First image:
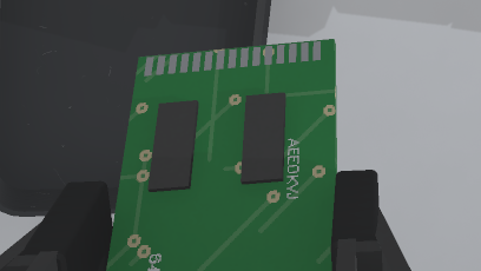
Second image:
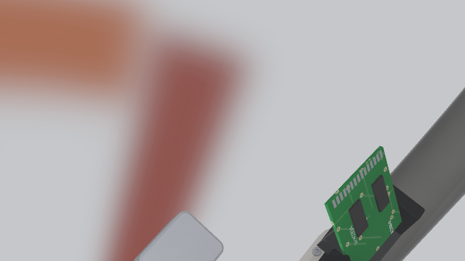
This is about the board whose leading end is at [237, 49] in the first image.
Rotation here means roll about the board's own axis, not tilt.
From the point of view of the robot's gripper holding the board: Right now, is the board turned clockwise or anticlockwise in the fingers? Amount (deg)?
5° anticlockwise
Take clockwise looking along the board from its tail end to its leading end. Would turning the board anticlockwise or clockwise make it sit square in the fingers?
Clockwise
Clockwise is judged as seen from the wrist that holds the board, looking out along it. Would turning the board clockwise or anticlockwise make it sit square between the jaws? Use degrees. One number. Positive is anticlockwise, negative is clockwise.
-5
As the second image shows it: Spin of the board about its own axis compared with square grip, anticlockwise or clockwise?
Clockwise
